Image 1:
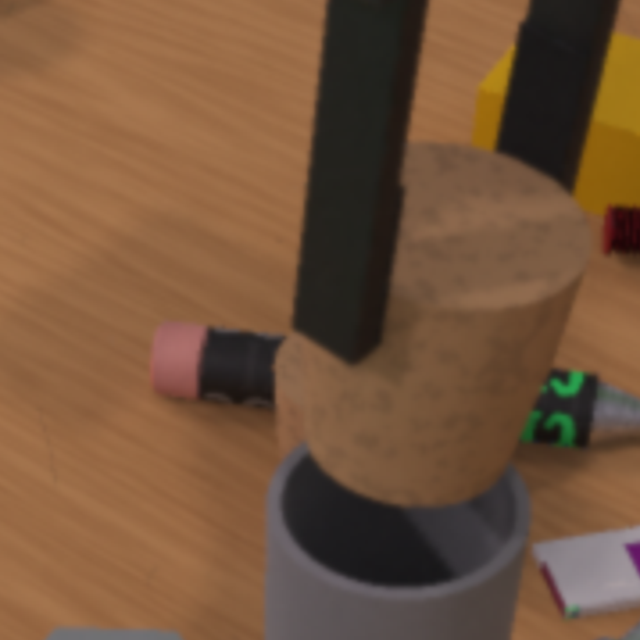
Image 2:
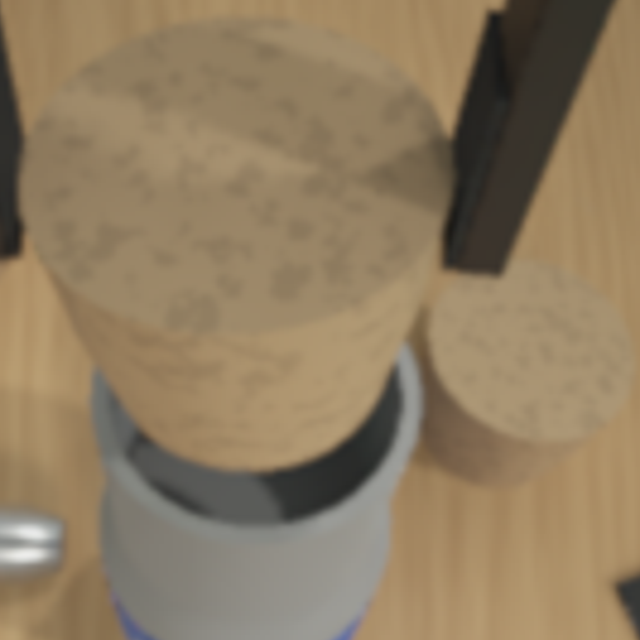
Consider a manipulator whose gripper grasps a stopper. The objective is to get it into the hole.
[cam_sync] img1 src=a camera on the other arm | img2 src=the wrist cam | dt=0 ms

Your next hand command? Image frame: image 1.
Tilt the stopper's top 5 deg to the left, pivoting on its leading end. Move the stopper 1.1 mm toward the viewer. Then push it straight in.
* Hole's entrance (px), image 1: (398, 504)
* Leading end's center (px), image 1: (407, 435)
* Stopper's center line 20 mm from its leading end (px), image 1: (431, 316)
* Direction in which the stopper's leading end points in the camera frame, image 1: [-0.07, 0.63, 0.77]
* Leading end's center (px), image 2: (249, 351)
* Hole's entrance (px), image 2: (256, 392)
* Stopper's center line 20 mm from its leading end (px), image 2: (241, 250)
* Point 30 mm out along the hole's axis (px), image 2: (267, 268)
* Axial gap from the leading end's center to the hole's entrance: 11.8 mm
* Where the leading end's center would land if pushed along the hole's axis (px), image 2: (246, 394)
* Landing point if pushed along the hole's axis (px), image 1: (401, 499)
